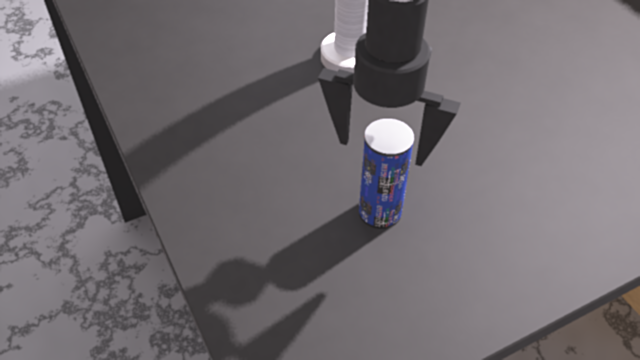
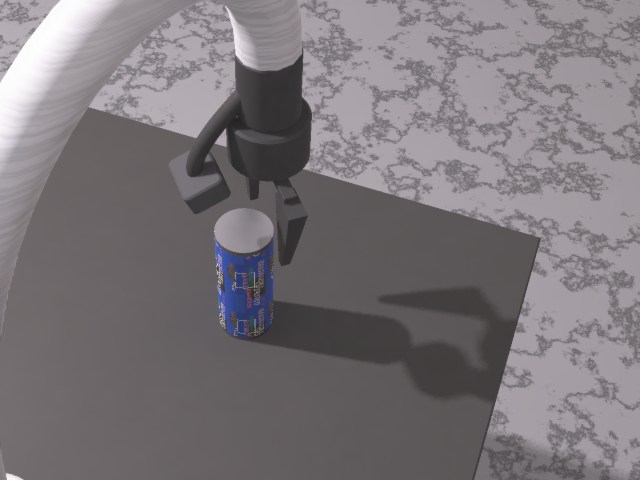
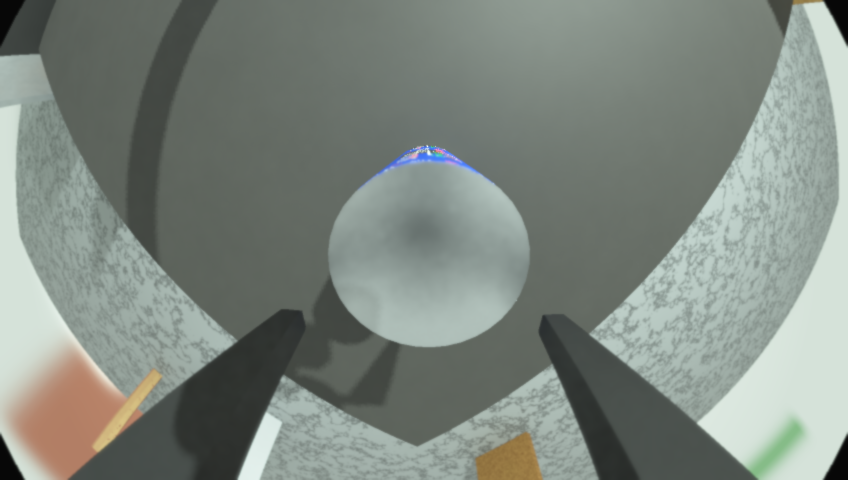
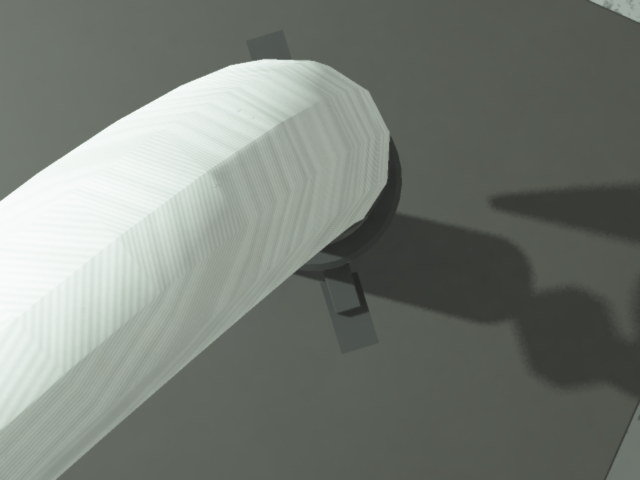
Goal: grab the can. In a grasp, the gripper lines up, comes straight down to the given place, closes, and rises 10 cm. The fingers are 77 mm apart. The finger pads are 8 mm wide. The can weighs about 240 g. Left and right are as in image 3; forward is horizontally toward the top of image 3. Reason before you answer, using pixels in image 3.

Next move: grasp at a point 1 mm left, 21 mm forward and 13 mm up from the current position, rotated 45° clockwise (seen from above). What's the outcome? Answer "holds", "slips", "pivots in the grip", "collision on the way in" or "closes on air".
Open fingertips: (294, 170) and (508, 365)
Their height above the table: 141 mm
Way in: clear.
Between the pads: nothing. They close 7 mm short of it.
Answer: closes on air
